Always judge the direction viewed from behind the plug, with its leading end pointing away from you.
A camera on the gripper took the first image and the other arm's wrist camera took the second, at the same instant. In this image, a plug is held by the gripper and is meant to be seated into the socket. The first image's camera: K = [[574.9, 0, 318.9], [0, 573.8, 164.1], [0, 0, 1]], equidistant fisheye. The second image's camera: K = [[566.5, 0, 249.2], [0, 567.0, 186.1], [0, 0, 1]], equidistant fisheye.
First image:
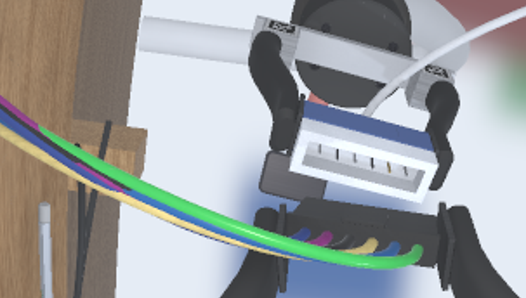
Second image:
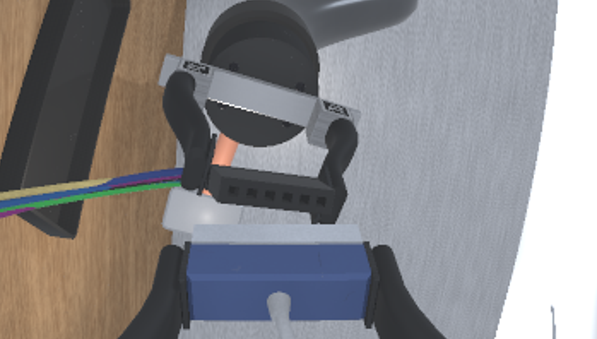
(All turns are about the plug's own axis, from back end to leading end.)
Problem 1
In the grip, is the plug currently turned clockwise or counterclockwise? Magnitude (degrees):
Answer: 6° clockwise
